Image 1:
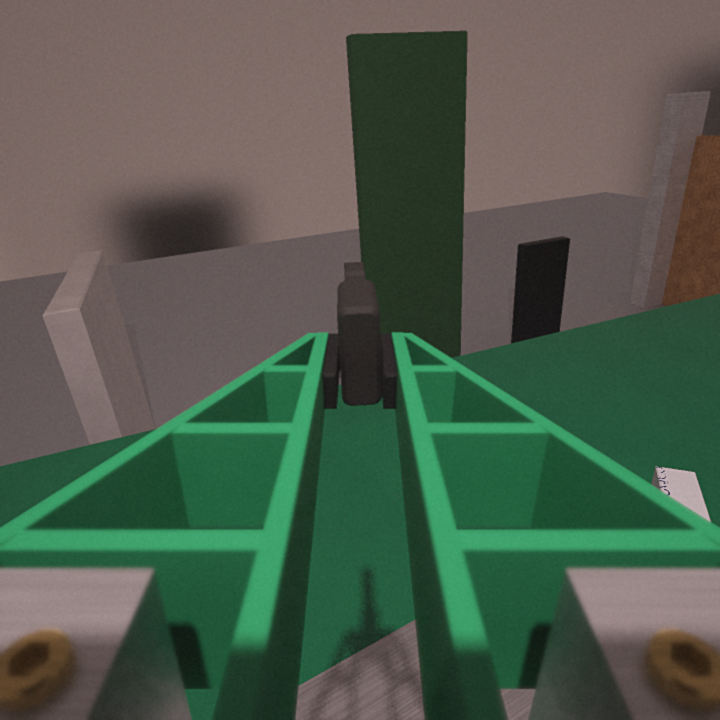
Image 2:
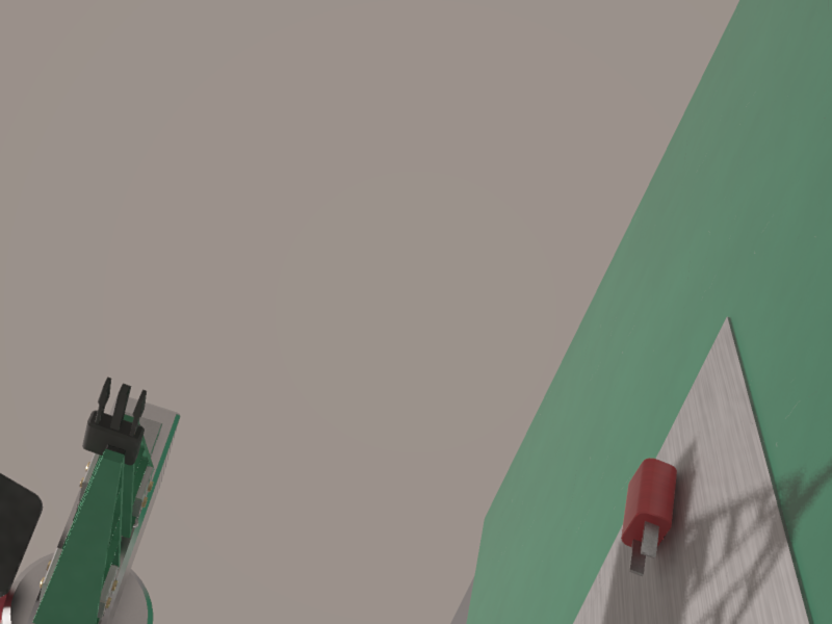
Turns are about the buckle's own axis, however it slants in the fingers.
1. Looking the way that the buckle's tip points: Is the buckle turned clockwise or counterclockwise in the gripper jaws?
Counterclockwise
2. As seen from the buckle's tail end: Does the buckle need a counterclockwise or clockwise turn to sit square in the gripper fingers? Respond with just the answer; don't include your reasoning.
Clockwise
